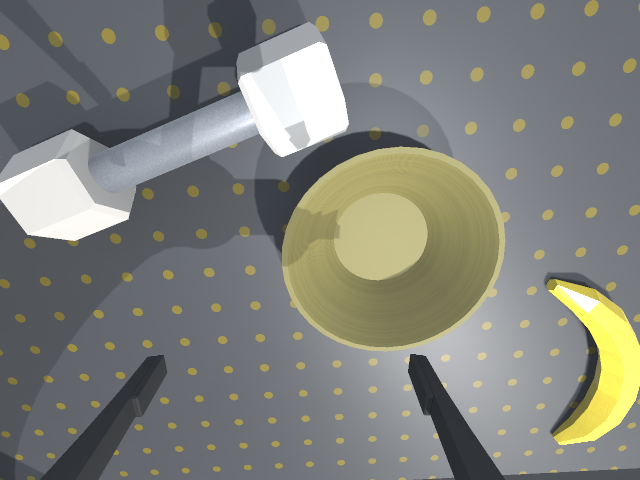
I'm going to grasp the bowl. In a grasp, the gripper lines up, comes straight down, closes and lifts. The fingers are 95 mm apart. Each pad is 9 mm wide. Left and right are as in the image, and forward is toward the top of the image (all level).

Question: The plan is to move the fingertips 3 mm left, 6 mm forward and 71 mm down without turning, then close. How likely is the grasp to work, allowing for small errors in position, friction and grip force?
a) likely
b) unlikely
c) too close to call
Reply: b

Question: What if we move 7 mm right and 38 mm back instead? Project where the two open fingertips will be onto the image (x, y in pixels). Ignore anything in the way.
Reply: (198, 433) and (416, 431)

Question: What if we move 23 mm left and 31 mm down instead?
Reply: (145, 316) and (343, 316)

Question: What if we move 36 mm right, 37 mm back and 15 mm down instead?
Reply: (269, 400) and (467, 399)

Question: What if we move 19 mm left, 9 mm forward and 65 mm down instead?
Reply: (177, 269) and (345, 269)

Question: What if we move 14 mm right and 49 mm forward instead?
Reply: (184, 247) and (464, 248)

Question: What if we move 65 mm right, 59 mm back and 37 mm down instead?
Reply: (328, 397) and (494, 396)

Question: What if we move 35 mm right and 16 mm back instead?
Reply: (258, 392) and (488, 391)

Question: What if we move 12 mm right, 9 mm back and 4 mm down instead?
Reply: (202, 373) and (432, 373)
